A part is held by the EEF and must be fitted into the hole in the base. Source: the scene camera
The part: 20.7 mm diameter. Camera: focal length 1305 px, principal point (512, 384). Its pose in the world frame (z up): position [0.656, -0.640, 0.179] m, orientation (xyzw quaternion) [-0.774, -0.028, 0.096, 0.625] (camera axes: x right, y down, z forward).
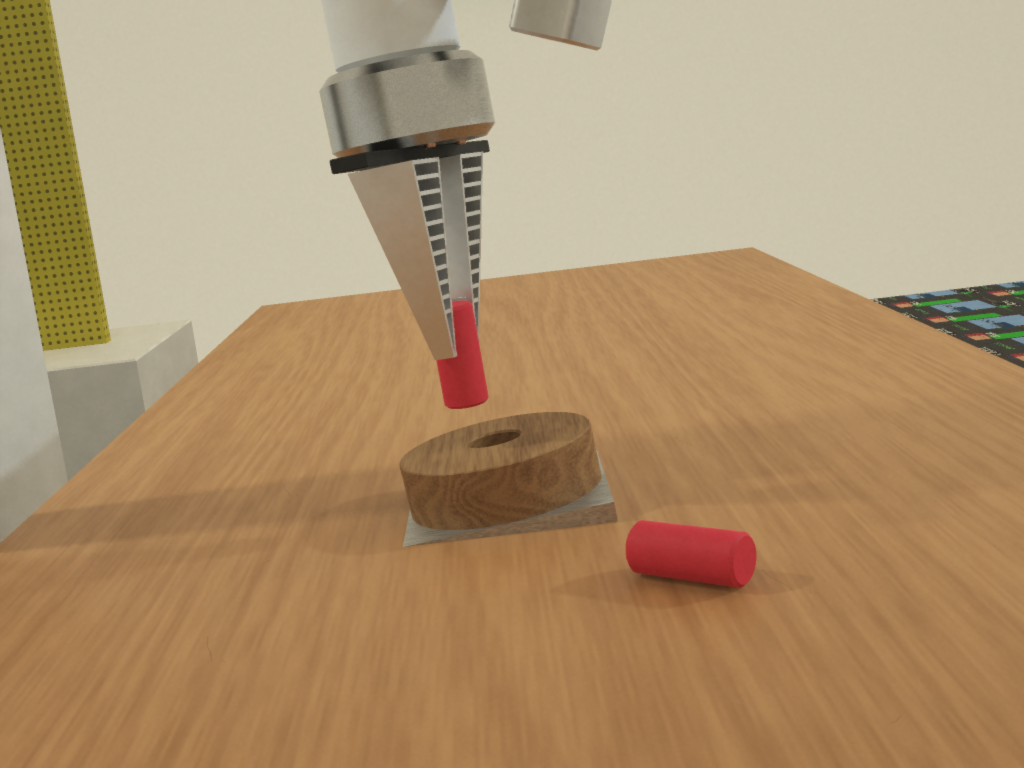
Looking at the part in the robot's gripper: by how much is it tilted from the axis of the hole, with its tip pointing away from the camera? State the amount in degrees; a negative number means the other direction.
+1

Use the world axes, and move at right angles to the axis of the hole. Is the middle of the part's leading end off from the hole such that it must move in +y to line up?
yes

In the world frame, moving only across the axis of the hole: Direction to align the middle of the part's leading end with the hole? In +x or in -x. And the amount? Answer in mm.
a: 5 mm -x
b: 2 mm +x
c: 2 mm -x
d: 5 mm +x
d

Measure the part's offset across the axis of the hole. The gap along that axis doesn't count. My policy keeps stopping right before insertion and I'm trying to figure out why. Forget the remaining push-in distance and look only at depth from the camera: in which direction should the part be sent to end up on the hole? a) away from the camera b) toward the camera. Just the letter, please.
a

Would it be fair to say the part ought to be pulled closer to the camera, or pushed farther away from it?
pushed

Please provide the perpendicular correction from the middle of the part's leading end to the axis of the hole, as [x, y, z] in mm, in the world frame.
[4.7, 16.4, 0.8]

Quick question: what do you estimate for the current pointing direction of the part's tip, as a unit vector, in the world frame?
[0.05, 0.03, -1.00]

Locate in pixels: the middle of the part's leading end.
(467, 403)

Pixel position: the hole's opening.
(493, 438)

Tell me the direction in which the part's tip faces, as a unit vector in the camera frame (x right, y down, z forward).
[0.17, 0.96, 0.22]

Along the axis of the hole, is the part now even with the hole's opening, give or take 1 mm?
no

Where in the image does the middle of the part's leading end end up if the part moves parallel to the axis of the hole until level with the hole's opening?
(477, 449)
